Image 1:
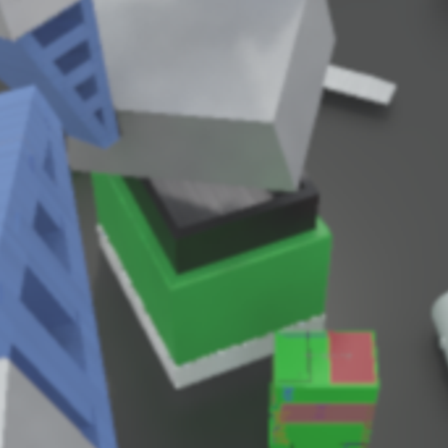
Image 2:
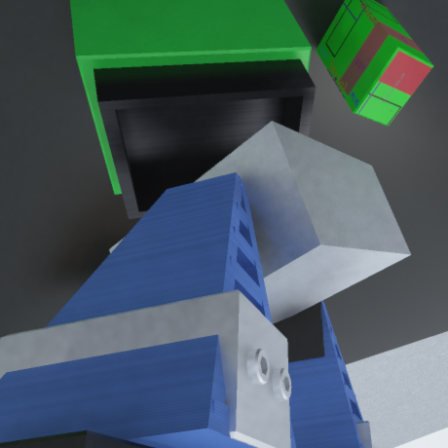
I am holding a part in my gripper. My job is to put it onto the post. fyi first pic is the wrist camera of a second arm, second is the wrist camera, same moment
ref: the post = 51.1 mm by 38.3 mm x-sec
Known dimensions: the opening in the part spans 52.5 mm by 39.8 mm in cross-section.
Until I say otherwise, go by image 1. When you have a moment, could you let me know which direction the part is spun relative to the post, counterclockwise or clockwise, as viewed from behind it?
Counterclockwise

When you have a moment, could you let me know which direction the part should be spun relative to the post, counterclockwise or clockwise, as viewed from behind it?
Clockwise

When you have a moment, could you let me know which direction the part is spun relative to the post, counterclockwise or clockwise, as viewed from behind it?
Counterclockwise

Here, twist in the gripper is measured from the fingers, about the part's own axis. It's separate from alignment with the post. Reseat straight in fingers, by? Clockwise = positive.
+24°

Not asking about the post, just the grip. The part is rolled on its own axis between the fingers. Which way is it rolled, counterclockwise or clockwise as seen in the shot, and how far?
Counterclockwise, 24°

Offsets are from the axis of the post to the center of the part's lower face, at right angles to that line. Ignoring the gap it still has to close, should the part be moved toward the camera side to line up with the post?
No

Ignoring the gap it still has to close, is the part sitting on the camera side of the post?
Yes

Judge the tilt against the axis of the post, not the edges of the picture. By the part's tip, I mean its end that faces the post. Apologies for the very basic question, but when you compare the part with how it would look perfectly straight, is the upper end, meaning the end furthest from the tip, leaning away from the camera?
No

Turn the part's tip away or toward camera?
toward

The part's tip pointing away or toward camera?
away

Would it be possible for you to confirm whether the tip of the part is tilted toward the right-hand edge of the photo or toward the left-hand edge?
It is tilted toward the right-hand edge.

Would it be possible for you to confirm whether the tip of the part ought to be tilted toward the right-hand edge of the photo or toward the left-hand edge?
It ought to be tilted toward the left-hand edge.
